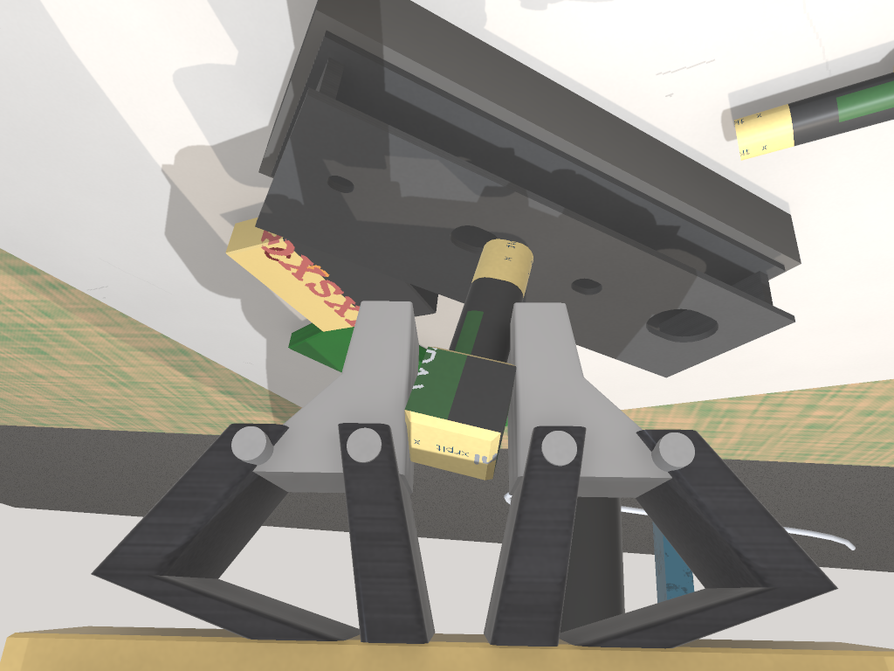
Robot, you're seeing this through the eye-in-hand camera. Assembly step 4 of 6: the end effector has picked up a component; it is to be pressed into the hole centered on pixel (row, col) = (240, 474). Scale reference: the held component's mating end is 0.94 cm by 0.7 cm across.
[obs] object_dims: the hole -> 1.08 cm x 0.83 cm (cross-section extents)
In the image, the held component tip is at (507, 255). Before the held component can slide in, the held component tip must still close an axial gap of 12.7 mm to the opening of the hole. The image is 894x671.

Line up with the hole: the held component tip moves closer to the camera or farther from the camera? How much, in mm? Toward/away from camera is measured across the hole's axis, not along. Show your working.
Tip at (507, 255), hole at (474, 240)
Gap along the axis ≈ 12.7 mm
Pushed straight in, it lands at (511, 201)
Its miss has a component of 40.8 px closer to the camera
Scale that way ≈ 3.2 px/mm
Offset = 40.8 / 3.2 = 12.7 mm
Answer: 12.7 mm farther
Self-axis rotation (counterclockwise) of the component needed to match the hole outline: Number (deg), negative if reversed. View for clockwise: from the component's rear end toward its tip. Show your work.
Across its tip, its midline runs from (483, 250) to (532, 260)
Matched to the hole, that would run from (487, 241) to (528, 268)
So it's rolled about 29° counterclockwise
Answer: -29
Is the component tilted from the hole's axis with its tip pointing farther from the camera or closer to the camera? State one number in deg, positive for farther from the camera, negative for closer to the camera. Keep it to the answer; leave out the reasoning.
12
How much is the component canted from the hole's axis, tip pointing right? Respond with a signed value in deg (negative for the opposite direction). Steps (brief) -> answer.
Tip at (507, 255)
30 mm back along its center line: (469, 384)
If it were straight, that would be at (498, 407)
The difference has a component of 31.1 px left
At about 6.41 px/mm, that's 31.1 / 6.41 = 4.9 mm
Its rear end leans asin(4.9 / 30) = 9° that way, so its tip points right
Answer: 9
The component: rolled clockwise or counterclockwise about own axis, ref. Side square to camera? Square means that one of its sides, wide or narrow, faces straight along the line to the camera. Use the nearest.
counterclockwise
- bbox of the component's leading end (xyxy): [483, 239, 533, 270]
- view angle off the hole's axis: 52 degrees
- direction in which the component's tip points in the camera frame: [0.25, -0.74, 0.62]
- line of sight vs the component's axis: 42 degrees
